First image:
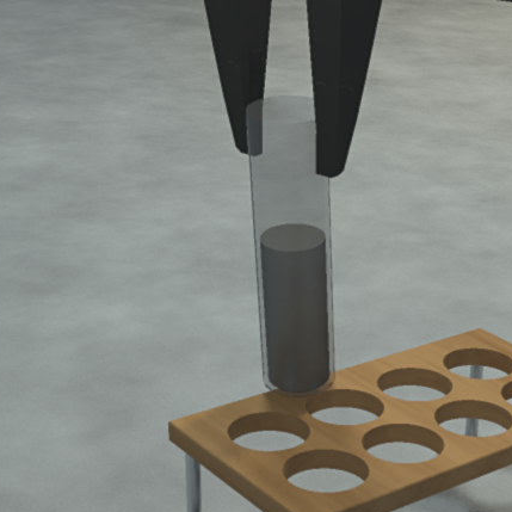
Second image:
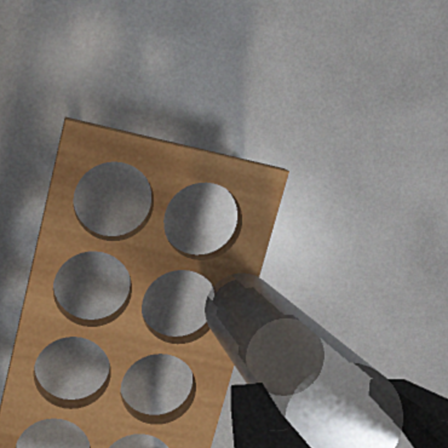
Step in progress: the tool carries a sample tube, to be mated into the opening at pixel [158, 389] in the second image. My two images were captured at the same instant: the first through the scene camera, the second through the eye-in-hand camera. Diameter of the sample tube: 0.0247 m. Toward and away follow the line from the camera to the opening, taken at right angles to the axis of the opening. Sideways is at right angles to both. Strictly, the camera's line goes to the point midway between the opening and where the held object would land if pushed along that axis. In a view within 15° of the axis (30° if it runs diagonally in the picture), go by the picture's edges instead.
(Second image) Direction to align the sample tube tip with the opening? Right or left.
left
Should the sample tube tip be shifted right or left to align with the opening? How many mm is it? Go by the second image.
left, 37.2 mm
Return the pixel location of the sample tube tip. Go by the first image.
x=299, y=380
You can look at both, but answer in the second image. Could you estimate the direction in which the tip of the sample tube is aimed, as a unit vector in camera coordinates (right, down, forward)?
[-0.06, -0.10, 0.99]
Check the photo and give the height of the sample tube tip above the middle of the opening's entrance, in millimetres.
3.4 mm
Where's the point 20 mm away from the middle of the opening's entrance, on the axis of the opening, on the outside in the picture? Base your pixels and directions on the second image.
x=166, y=417
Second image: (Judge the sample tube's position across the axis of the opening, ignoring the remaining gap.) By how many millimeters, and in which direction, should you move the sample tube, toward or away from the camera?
16.2 mm away from the camera
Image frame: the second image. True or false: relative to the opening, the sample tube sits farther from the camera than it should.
False
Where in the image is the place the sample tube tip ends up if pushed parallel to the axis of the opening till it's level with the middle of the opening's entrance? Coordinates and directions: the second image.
x=238, y=305
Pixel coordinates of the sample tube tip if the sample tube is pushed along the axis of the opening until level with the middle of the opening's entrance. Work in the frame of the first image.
x=299, y=388
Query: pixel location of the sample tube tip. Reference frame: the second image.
x=240, y=308
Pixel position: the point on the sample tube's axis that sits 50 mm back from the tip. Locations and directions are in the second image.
x=281, y=353
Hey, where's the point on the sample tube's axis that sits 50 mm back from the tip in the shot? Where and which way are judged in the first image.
x=293, y=247
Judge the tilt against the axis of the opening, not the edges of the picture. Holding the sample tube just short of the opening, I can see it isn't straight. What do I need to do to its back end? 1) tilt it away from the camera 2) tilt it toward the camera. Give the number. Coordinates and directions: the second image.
1
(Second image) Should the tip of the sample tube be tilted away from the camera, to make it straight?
No
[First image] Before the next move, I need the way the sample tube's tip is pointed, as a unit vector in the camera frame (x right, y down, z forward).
[-0.01, 0.84, 0.55]
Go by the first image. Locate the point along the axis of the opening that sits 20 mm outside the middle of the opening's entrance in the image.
x=417, y=331
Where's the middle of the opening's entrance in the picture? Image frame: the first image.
x=414, y=384
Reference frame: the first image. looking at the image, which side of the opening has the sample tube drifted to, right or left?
left
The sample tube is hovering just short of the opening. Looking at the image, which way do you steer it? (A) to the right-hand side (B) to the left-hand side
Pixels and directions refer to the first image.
A
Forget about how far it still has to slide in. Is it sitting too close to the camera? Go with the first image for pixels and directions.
Yes
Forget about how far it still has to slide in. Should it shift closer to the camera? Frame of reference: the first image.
No
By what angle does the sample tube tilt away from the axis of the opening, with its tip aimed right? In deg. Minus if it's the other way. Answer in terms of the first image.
+3
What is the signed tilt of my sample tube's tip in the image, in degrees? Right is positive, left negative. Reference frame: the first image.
3°
